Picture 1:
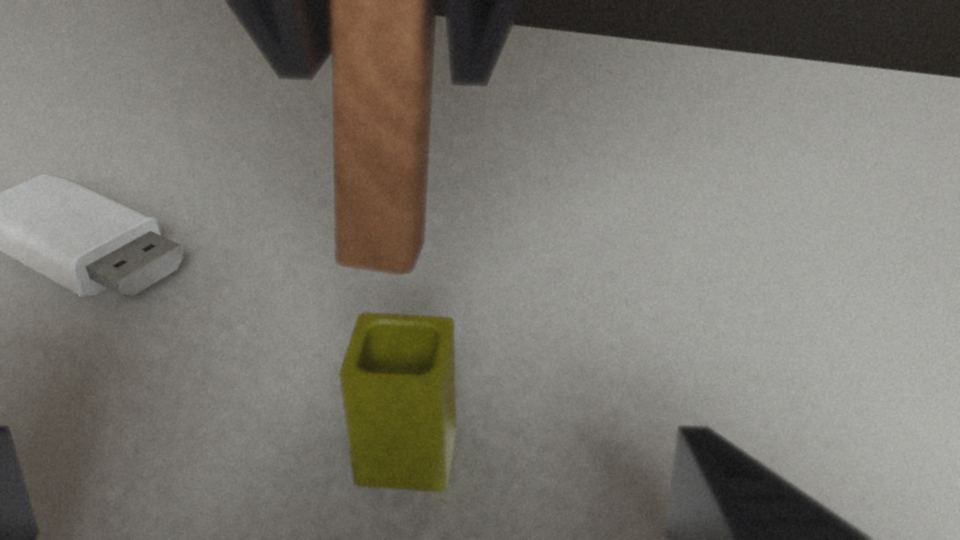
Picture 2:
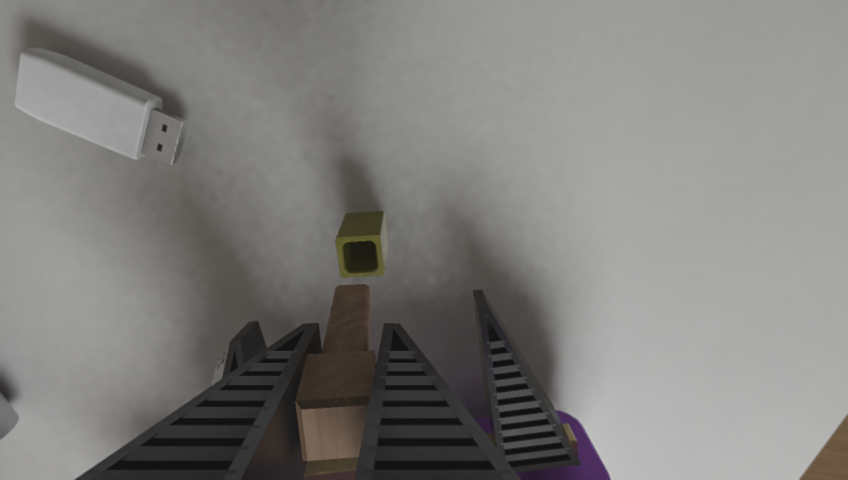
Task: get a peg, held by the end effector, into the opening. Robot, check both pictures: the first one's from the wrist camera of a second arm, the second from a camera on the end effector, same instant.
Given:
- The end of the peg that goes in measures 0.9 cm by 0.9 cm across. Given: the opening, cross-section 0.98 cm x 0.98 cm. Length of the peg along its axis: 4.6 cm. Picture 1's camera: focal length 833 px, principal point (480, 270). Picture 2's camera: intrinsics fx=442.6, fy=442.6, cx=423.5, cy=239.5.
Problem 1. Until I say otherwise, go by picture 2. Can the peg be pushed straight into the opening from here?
Not yet. Tilt the peg's rear end 3 degrees left and 4 degrees away from the camera, pivoting on its tip. Turn it 3 degrees counterclockwise, as seen from its rear end. Shift the peg 0.8 mm left and 3.7 mm towards the camera. Then guide it straight in.

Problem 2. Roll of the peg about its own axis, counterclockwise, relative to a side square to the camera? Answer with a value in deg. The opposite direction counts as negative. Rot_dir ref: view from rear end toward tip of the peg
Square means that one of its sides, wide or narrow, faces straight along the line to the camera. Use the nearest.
+9
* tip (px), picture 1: (381, 249)
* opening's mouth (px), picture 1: (398, 346)
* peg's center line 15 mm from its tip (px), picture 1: (383, 129)
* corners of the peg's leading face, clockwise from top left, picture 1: (353, 225), (426, 236), (410, 276), (331, 264)
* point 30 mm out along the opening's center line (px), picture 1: (383, 140)
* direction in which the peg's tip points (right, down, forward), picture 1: [-0.08, 0.84, 0.54]
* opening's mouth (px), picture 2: (360, 256)
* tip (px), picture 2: (352, 299)
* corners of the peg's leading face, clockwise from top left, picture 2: (334, 285), (369, 283), (370, 314), (336, 315)
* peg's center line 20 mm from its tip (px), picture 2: (347, 342)
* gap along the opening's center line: 17.9 mm
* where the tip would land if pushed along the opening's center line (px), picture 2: (360, 268)
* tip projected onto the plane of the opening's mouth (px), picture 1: (390, 365)
